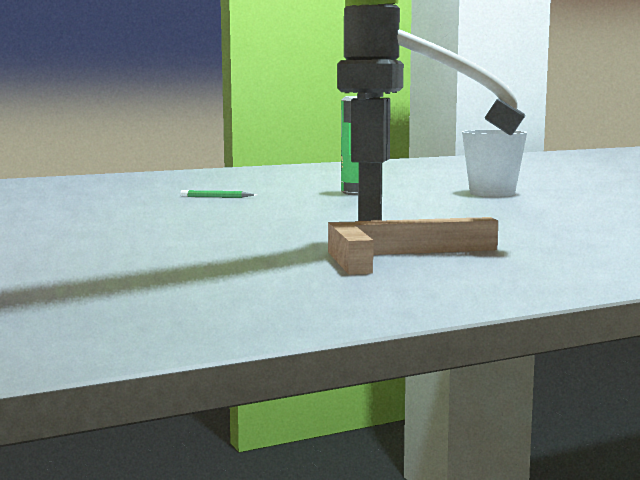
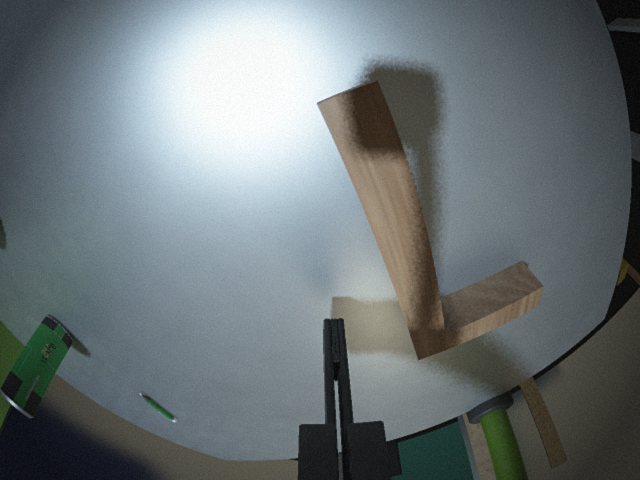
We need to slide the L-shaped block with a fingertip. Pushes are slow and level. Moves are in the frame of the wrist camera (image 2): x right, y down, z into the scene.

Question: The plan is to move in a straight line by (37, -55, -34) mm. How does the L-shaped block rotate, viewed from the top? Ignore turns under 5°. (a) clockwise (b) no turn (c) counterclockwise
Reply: a

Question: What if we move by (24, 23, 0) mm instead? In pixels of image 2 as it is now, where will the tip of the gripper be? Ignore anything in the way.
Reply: (371, 363)

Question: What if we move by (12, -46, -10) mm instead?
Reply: (358, 252)
